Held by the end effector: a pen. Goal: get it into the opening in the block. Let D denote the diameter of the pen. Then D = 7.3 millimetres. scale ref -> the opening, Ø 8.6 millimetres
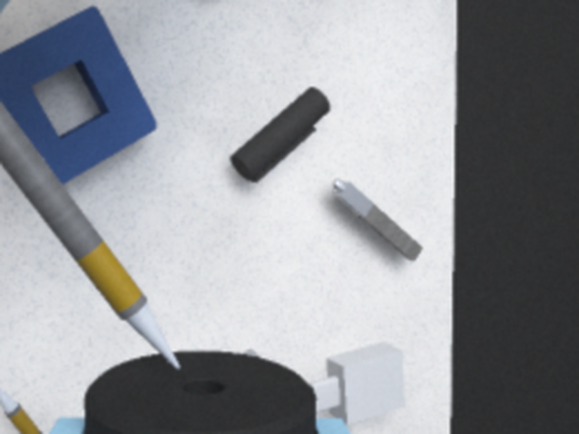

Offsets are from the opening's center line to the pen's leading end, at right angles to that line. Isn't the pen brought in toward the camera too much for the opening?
No

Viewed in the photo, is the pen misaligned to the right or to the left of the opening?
Left

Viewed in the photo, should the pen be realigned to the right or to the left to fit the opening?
Right

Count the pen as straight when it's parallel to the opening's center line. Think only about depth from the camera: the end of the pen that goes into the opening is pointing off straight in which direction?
Away from the camera

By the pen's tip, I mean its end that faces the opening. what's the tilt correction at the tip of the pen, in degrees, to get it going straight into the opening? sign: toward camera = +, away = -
+10°

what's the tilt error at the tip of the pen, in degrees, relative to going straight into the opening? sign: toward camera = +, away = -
-10°

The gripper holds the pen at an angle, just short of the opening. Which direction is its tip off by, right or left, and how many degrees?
Right, 33 degrees

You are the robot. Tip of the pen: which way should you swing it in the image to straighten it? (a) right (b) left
b

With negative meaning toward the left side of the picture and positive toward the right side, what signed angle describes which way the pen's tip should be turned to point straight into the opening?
-33°
